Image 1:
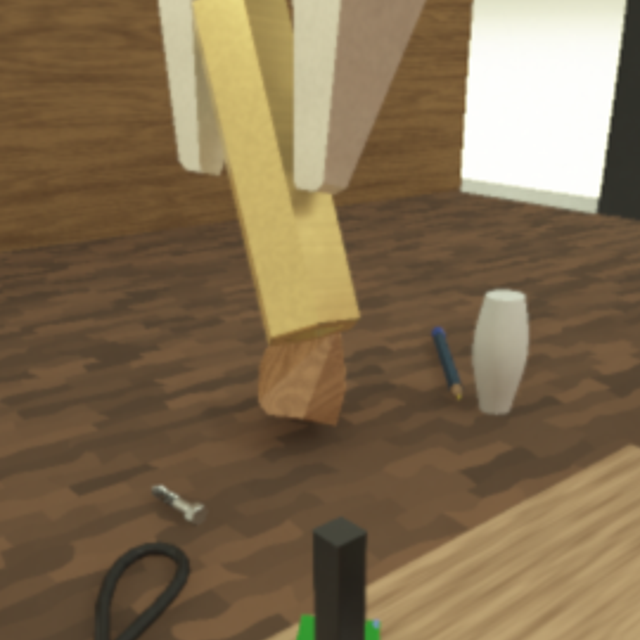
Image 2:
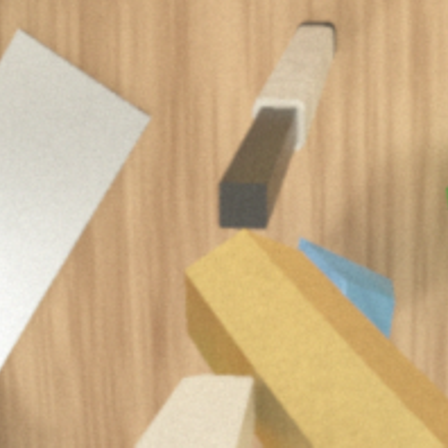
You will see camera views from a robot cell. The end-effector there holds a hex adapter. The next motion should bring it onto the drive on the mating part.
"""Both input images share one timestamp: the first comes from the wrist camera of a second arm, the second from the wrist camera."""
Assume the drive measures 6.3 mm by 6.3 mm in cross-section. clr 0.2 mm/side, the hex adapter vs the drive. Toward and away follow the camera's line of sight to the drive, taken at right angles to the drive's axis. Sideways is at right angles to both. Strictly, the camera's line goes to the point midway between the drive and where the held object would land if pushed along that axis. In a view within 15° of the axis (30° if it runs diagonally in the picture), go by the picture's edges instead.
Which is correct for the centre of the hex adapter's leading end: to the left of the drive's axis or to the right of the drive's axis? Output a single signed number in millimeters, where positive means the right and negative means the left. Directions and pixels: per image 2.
3.7

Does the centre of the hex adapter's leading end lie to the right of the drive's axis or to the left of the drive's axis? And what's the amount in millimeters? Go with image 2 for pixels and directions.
right, 3.7 mm

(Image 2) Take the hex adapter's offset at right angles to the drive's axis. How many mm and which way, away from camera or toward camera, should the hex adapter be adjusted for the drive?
2.5 mm away from the camera.

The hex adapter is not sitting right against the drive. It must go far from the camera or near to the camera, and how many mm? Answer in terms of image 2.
Far from the camera, by 2.5 mm.

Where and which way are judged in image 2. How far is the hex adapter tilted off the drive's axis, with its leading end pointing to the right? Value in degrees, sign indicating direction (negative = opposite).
-28

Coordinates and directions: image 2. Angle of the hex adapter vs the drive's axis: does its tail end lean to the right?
yes

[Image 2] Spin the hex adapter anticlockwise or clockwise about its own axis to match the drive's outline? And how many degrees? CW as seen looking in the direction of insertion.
0°
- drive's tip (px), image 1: [339, 531]
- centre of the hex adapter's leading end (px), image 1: [313, 333]
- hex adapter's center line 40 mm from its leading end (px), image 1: [248, 56]
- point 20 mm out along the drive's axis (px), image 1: [339, 413]
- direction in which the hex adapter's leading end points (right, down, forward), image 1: [0.23, 0.97, 0.01]
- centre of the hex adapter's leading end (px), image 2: [243, 290]
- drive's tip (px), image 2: [242, 206]
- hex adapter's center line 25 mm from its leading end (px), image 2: [351, 421]
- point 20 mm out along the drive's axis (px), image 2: [218, 260]
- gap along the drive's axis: 31.2 mm
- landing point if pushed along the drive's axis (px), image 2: [276, 200]
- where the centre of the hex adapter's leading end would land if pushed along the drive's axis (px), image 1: [316, 522]

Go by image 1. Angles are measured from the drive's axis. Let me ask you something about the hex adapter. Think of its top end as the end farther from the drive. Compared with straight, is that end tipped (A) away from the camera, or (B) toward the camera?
A

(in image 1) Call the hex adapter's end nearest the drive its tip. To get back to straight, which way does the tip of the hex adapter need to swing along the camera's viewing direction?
Away from the camera
